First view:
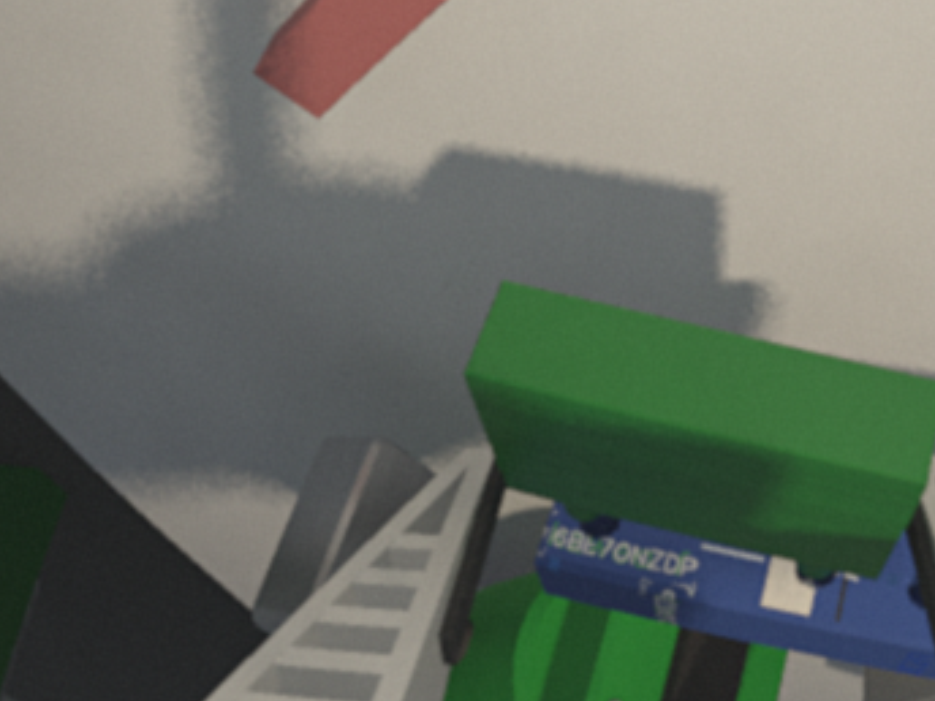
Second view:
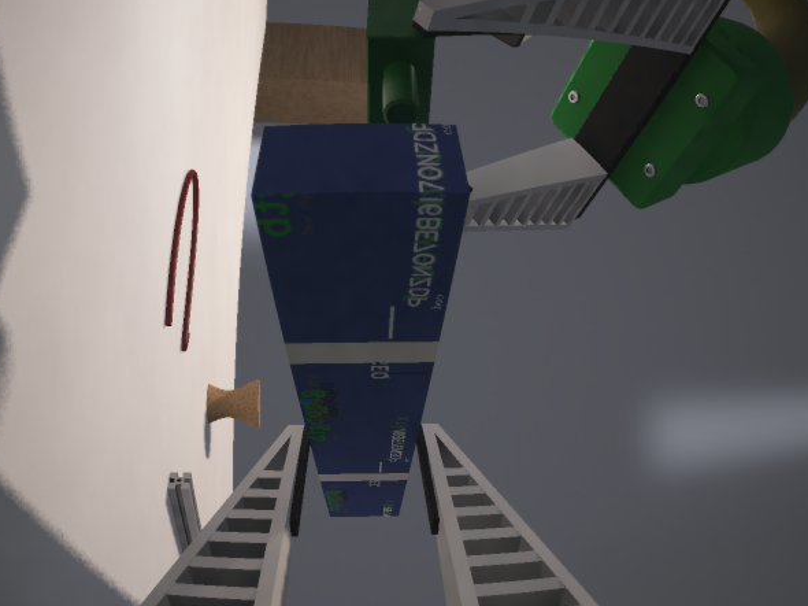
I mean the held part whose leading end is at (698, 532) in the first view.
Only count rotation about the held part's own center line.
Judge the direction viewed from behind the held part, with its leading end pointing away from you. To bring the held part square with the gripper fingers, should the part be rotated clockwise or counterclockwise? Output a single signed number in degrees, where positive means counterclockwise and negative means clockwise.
14

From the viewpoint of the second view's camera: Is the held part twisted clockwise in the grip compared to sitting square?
No

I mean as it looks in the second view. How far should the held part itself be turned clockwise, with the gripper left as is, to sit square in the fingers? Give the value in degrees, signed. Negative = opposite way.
14
